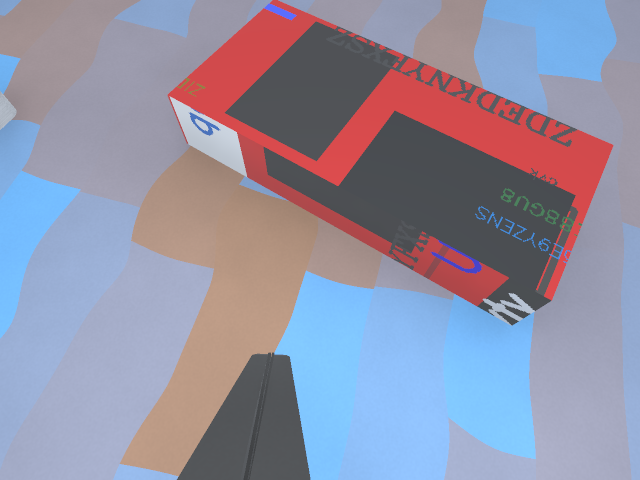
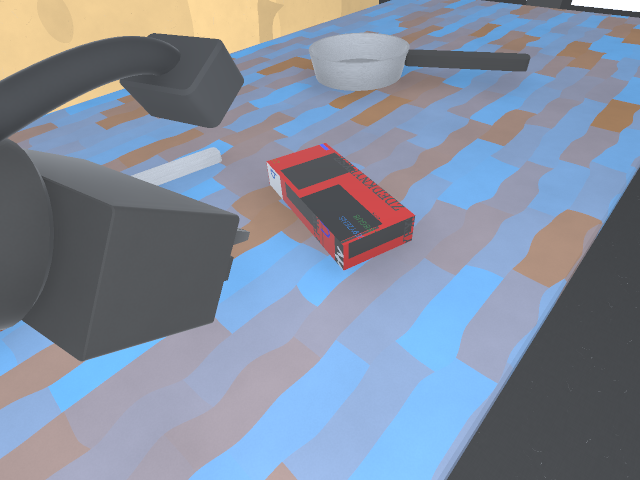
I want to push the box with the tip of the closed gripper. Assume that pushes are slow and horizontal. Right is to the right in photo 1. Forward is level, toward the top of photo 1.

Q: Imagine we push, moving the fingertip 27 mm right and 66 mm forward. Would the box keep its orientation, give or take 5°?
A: Yes
